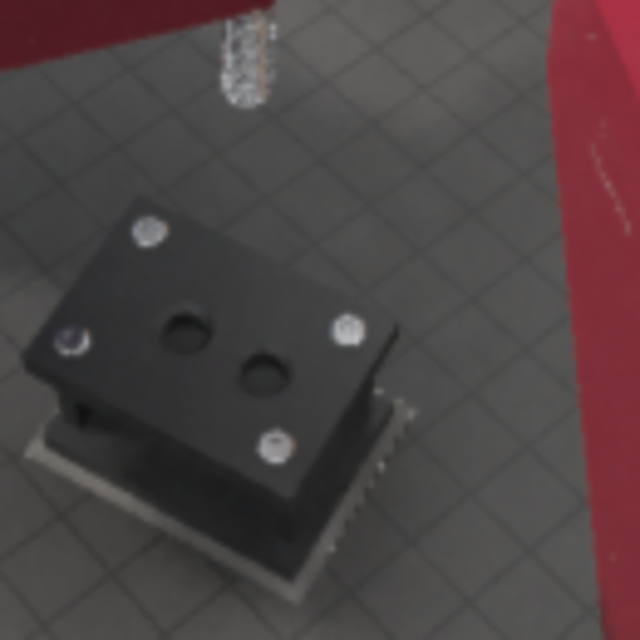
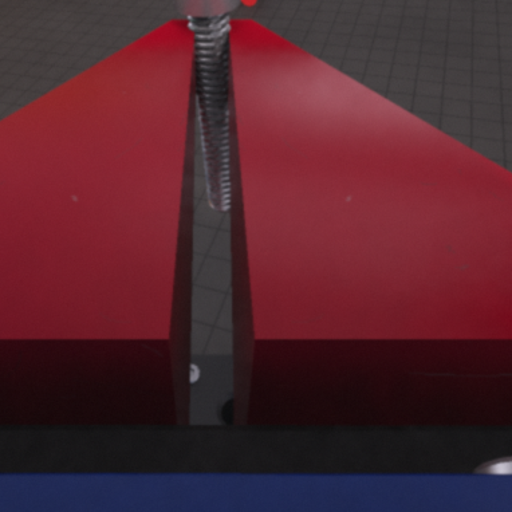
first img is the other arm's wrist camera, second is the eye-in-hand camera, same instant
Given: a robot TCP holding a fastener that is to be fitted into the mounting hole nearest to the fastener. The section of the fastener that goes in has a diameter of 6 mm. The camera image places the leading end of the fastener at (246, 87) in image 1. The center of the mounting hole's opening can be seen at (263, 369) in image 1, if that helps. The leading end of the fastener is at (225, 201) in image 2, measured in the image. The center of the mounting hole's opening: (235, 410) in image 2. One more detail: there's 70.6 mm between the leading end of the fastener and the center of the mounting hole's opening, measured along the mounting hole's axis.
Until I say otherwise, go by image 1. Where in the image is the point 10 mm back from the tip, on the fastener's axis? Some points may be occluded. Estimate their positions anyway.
(248, 35)

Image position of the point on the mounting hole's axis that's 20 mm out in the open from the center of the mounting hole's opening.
(259, 301)

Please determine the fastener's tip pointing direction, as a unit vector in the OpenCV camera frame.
[-0.03, 0.60, 0.80]

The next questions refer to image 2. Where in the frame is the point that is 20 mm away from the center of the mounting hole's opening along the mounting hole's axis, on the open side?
(233, 363)

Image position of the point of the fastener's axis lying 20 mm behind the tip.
(216, 104)

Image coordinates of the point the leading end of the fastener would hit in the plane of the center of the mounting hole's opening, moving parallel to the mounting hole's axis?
(235, 411)

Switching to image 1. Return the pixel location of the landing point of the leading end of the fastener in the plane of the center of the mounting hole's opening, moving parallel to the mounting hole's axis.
(261, 368)

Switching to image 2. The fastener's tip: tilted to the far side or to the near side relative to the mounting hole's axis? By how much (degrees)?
3° to the near side

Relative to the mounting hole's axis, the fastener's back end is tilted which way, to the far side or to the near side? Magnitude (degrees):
3° to the far side

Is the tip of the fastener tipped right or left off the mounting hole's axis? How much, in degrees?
2° right

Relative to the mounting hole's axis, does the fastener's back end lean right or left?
Left
